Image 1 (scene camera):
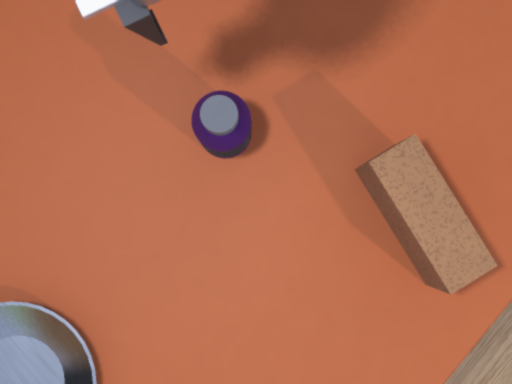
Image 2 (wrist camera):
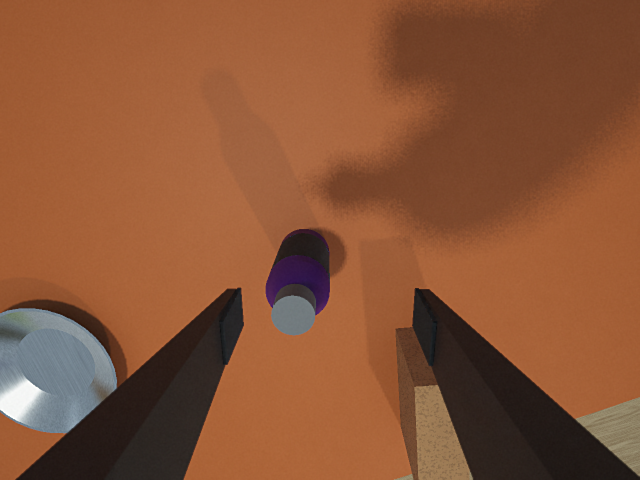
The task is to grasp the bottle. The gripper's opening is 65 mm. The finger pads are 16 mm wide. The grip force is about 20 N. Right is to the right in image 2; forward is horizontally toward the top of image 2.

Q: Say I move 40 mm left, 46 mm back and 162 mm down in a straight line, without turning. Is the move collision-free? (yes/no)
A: no
